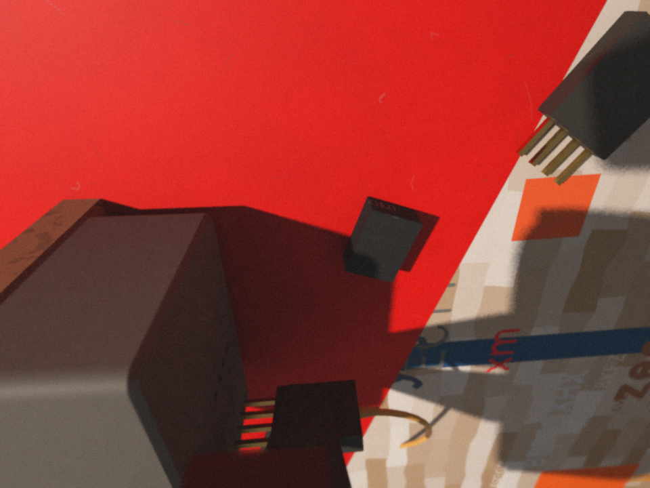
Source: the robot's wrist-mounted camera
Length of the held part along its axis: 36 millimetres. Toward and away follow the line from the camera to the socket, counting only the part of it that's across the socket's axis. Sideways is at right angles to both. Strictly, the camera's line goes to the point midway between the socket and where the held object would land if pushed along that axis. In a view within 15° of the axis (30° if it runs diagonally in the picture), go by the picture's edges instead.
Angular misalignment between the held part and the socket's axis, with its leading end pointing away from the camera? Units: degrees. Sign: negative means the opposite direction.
+3
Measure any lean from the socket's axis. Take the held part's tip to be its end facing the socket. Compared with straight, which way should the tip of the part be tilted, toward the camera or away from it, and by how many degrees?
Toward the camera, 3°
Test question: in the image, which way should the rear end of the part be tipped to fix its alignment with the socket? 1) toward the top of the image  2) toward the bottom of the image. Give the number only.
2
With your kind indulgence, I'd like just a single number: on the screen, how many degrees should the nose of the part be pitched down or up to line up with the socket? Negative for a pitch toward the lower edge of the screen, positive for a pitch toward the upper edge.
+2°
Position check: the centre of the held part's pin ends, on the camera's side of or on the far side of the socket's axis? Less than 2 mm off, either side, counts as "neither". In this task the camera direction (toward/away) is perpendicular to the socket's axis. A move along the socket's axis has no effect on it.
Far side
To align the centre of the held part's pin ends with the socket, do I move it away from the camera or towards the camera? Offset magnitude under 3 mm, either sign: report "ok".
Towards
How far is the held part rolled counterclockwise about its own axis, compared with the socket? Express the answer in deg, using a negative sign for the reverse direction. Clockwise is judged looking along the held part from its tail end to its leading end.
-12
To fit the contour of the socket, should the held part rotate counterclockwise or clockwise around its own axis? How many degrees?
Counterclockwise, 12°
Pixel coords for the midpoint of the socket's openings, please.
(221, 371)
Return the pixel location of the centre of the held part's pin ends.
(239, 422)
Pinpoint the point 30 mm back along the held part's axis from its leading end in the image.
(339, 414)
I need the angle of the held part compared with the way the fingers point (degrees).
89°
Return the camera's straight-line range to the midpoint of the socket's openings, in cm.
11.0 cm
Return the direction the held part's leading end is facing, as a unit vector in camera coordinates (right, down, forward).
[-1.00, 0.09, 0.01]
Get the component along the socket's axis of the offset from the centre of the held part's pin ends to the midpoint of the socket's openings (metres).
0.0018 m
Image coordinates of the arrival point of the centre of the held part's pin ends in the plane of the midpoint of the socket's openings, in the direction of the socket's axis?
(233, 423)
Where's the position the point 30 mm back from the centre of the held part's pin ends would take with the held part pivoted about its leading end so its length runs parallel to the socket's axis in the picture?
(339, 417)
